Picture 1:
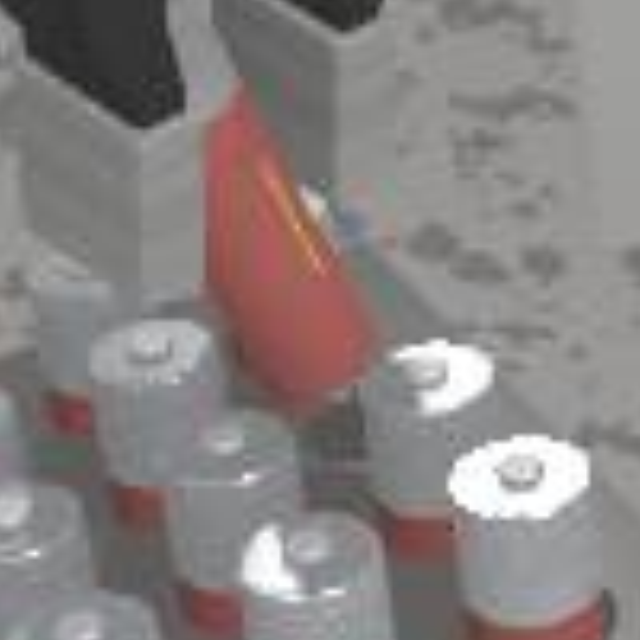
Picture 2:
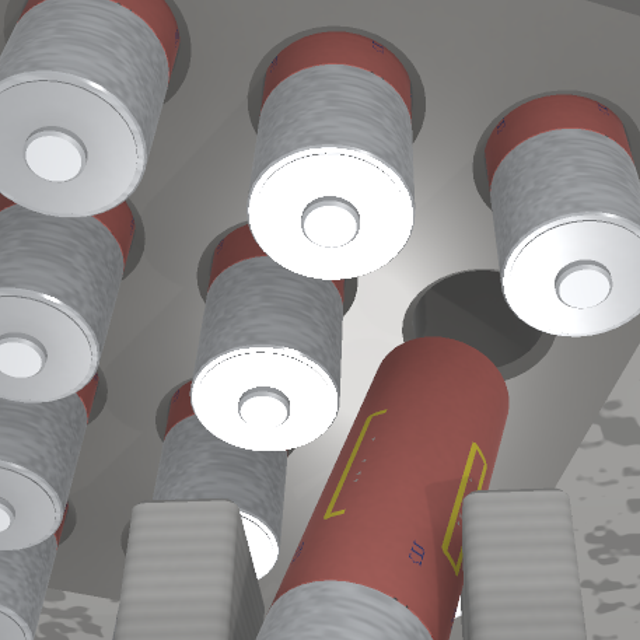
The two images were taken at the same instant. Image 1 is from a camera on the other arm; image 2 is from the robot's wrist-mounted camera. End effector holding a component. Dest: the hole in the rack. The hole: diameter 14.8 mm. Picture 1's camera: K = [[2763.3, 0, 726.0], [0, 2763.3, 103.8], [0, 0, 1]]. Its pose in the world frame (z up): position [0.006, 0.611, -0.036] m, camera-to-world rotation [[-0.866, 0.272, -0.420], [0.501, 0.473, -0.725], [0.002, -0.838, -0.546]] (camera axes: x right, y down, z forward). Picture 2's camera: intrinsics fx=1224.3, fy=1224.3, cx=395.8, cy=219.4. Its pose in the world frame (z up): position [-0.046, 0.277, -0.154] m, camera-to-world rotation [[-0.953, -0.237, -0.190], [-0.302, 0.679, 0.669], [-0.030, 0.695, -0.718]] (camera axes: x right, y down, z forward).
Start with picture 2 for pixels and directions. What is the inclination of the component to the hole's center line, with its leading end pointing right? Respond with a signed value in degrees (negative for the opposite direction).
13
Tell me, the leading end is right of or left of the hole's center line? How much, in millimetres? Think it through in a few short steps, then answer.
Leading end at [441, 393], hole at [479, 328]
Gap along the axis ≈ 9.9 mm
Pushed straight in, it lands at [438, 330]
Its miss has a component of 41.4 px left
Scale that way ≈ 9.05 px/mm
Offset = 41.4 / 9.05 = 4.6 mm
Final answer: left, 4.6 mm
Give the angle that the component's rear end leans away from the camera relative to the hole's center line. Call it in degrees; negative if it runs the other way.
-12
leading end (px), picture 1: [322, 366]
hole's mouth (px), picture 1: [362, 421]
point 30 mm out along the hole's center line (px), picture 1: [329, 196]
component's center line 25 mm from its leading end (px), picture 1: [226, 192]
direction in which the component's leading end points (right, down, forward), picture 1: [0.35, 0.81, 0.46]
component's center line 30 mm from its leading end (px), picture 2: [370, 594]
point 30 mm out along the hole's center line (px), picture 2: [501, 549]
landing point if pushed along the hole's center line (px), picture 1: [333, 438]
